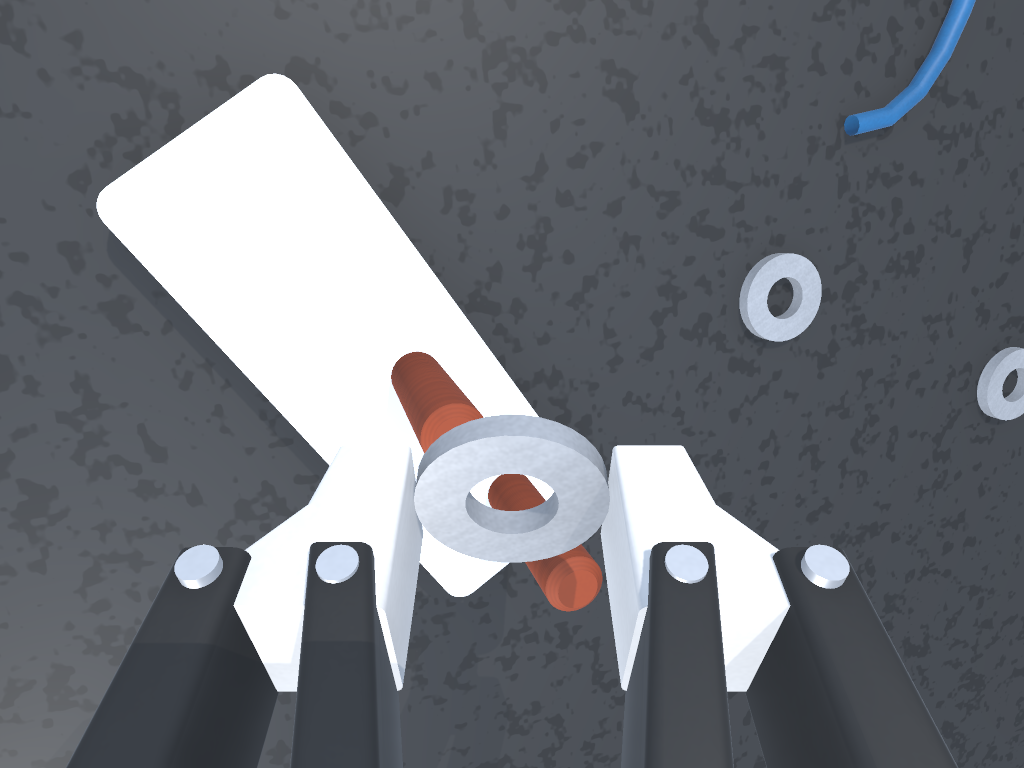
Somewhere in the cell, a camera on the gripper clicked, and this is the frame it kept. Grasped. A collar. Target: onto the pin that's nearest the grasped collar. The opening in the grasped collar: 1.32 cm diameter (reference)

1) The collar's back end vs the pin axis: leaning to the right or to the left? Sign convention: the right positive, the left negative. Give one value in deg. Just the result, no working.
-15.1
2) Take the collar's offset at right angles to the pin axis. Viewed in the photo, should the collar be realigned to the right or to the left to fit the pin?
Left
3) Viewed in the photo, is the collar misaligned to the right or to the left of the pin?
Right
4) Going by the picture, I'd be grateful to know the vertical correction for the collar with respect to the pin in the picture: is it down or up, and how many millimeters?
Down, 2 mm
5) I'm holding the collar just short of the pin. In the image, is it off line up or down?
up
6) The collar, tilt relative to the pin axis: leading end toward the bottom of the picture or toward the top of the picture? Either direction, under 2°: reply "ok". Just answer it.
up
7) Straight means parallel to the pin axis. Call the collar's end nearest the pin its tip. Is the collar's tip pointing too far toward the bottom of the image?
No
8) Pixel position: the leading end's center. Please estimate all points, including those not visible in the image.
[512, 482]
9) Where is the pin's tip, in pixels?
[457, 440]
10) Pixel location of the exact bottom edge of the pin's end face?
[457, 462]
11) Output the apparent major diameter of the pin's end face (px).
48 px
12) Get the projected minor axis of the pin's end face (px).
44 px
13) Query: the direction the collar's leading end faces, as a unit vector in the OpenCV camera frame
[0.00, -0.64, 0.77]
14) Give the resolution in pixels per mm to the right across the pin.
5.5
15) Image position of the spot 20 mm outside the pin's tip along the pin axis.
[484, 483]
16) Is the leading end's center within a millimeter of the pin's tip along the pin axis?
no
